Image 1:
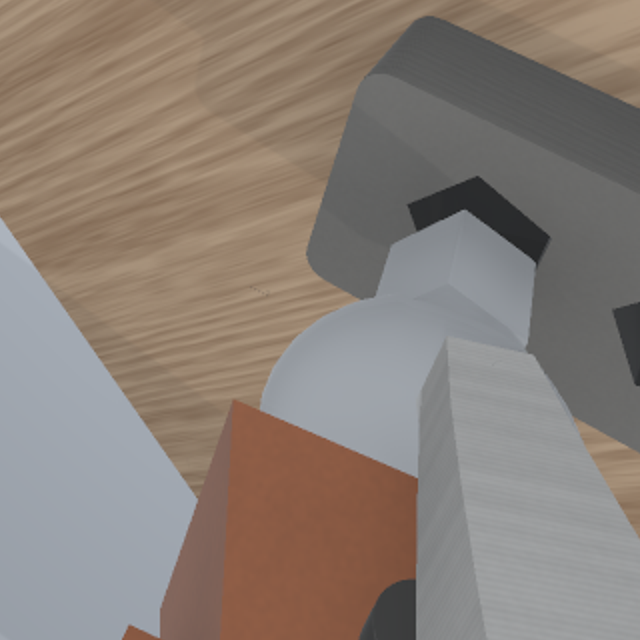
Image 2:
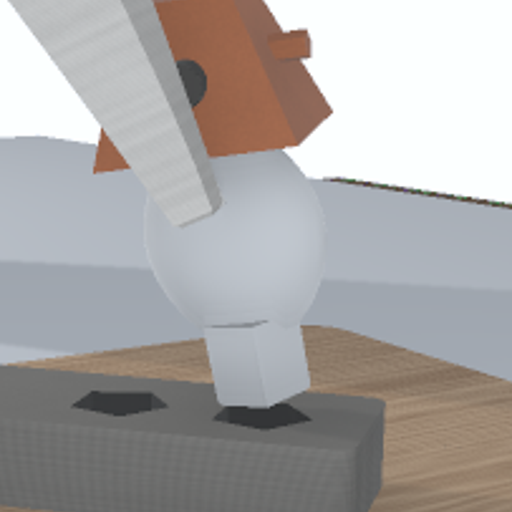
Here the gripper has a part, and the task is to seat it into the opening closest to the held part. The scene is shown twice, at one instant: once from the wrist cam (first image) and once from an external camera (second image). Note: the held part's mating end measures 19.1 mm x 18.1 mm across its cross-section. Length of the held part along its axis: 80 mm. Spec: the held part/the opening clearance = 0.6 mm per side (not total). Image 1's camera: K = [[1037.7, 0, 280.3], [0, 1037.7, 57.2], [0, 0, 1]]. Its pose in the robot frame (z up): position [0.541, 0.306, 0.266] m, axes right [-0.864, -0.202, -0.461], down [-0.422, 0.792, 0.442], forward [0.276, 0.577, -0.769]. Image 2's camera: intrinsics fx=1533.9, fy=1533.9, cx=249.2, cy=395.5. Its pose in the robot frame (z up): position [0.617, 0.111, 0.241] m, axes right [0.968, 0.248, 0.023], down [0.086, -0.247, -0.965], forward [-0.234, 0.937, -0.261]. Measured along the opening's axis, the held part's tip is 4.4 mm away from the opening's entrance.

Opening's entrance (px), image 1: (477, 240)
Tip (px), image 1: (462, 268)
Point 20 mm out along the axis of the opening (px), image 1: (425, 334)
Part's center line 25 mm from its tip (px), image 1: (436, 397)
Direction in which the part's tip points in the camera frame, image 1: [0.27, -0.41, 0.87]
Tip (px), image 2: (264, 392)
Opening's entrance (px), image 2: (261, 415)
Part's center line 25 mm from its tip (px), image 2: (241, 275)
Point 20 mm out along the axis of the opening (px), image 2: (263, 319)
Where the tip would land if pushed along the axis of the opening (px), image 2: (263, 413)
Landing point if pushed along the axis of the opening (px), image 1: (472, 249)
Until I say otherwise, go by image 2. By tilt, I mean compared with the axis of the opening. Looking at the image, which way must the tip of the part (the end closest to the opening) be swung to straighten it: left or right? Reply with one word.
left
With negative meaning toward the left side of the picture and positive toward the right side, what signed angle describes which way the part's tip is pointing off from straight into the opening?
+12°
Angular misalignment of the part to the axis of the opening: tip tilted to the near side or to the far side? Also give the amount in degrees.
5° to the far side
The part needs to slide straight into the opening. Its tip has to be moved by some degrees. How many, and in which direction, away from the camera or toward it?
5 degrees, toward the camera.
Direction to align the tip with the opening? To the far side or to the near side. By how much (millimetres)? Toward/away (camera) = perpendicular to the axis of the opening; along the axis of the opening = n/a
1.8 mm to the near side
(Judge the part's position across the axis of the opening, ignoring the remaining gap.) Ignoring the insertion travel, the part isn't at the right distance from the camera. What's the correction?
Bring it closer to the camera.
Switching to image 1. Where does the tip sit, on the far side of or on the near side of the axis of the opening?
Far side
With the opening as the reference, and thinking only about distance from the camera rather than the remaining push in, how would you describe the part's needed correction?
Closer to the camera
